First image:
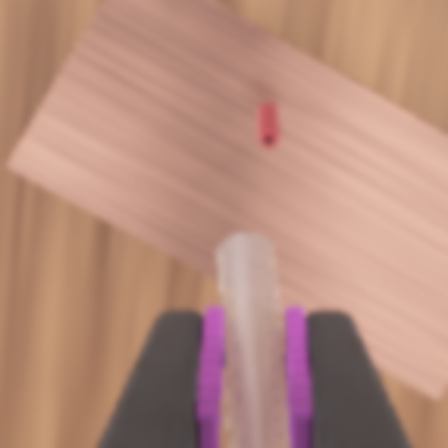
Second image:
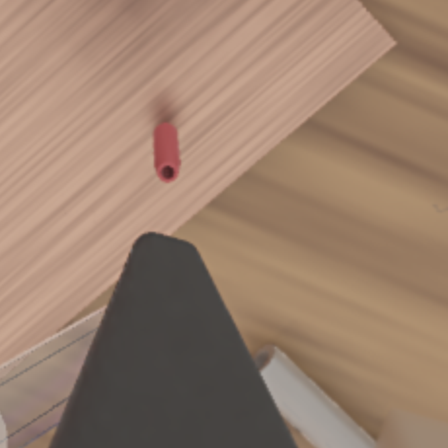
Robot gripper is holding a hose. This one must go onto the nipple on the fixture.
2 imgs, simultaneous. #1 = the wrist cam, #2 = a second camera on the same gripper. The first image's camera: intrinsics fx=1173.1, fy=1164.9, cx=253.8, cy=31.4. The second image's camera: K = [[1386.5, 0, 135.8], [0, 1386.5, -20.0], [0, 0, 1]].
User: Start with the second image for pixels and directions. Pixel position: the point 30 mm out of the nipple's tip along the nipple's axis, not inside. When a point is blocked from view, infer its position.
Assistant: (172, 252)

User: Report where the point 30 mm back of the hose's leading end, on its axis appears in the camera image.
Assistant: (46, 384)

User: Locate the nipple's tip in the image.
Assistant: (167, 172)

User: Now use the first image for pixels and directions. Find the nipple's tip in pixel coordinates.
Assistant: (269, 139)

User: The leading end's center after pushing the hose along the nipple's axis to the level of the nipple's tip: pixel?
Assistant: (247, 137)

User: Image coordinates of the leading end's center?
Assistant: (245, 248)

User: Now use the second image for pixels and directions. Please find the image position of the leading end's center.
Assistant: (191, 295)

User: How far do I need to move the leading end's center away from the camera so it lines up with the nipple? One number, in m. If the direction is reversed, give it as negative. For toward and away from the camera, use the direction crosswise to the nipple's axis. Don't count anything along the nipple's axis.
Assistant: 0.003

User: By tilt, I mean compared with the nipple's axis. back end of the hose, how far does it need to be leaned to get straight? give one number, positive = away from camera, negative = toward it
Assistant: +8°

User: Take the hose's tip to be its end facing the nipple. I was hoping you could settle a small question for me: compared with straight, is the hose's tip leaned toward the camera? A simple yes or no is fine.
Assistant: No

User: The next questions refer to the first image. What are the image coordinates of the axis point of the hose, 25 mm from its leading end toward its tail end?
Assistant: (258, 415)

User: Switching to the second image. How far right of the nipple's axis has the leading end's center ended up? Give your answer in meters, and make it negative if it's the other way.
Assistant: 0.002

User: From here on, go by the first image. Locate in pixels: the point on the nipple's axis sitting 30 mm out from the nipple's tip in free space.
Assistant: (271, 199)

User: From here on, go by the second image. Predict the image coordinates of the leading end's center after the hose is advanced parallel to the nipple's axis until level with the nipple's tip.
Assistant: (178, 150)
